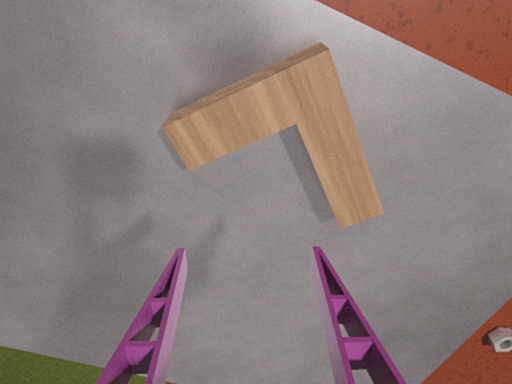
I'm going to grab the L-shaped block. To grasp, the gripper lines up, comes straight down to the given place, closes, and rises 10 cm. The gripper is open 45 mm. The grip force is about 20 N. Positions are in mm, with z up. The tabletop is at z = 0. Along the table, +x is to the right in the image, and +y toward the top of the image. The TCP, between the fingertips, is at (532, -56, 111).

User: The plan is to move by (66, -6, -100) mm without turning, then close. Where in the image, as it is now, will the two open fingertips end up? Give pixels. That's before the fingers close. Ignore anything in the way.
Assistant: (319, 157) and (392, 157)

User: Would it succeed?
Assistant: No.

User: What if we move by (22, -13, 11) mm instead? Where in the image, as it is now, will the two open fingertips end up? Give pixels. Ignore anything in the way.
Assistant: (248, 305) and (375, 303)

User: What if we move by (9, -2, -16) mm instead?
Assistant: (215, 235) and (326, 234)

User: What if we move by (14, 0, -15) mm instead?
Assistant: (227, 233) and (340, 232)
